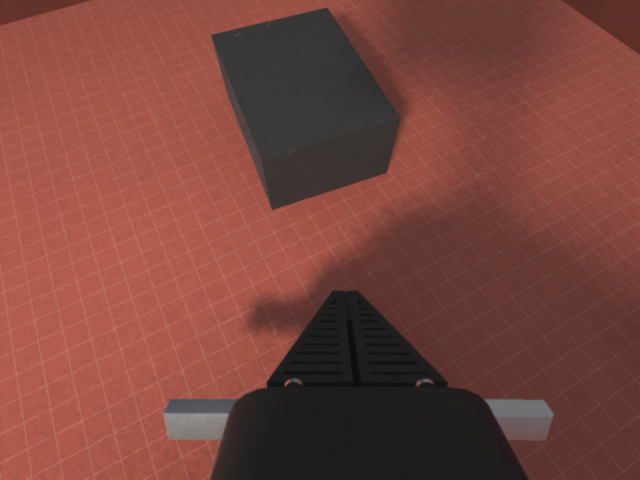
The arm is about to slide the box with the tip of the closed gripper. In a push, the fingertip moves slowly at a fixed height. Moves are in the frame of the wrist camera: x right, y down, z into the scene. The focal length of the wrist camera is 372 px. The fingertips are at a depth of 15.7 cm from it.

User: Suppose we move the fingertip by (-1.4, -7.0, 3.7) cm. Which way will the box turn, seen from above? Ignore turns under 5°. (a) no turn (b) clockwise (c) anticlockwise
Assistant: a

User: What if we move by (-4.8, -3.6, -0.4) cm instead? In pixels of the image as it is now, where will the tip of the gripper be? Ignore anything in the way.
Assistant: (228, 222)
